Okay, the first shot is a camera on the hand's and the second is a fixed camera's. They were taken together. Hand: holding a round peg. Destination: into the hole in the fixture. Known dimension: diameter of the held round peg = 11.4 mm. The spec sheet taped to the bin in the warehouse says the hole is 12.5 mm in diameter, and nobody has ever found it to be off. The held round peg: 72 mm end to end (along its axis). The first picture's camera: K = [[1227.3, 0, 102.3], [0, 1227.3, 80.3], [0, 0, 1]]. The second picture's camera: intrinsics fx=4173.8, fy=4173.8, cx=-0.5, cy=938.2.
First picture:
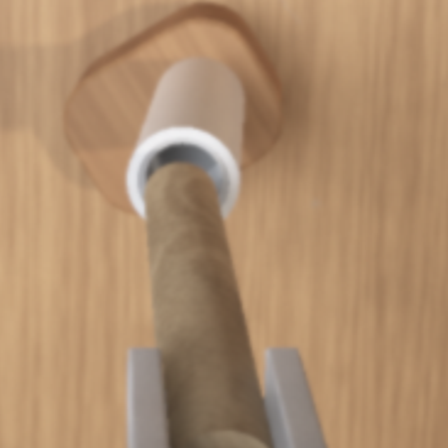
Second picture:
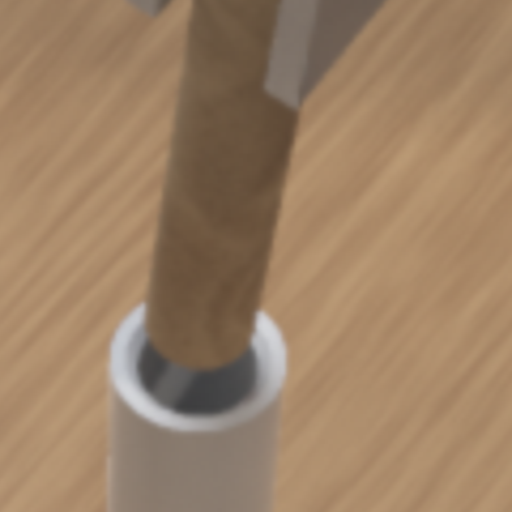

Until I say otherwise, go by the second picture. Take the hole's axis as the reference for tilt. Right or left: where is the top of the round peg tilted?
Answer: right
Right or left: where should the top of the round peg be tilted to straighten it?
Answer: left
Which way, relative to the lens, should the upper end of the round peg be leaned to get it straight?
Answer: Away from the lens
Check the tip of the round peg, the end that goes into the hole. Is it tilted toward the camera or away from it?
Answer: Away from it
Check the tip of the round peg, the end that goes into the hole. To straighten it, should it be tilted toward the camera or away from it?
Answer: Toward the camera
